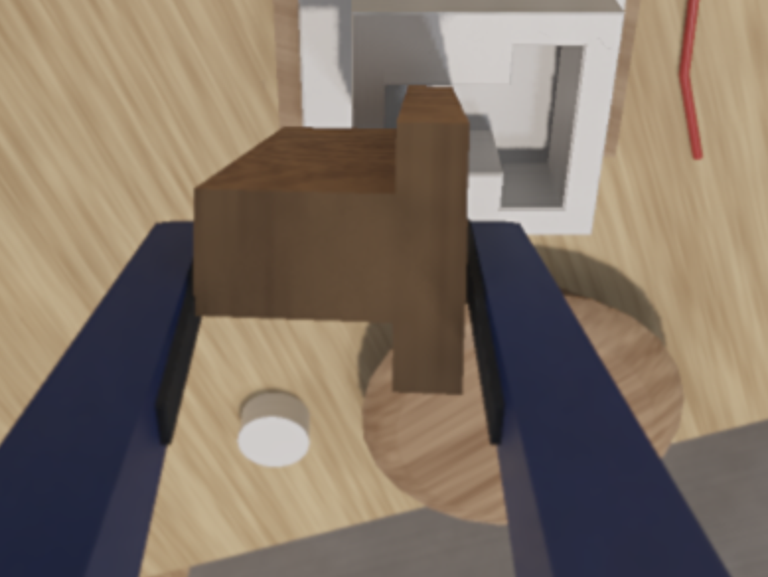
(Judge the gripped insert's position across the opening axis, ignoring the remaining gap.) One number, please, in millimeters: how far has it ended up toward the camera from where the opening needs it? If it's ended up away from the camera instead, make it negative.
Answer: -1.6 mm
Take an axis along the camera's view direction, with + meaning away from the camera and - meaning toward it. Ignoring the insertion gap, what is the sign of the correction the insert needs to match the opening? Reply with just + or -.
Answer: -
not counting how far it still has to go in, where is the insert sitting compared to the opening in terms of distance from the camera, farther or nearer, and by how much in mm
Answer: farther, 1.6 mm
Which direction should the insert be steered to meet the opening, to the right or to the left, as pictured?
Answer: It should be steered to the right.
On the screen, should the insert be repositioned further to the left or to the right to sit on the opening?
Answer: It should be repositioned further to the right.
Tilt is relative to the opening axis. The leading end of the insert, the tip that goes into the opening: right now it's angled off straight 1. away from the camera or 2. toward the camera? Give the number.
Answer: 1
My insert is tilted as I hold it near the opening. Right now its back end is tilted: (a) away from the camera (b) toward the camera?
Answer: b
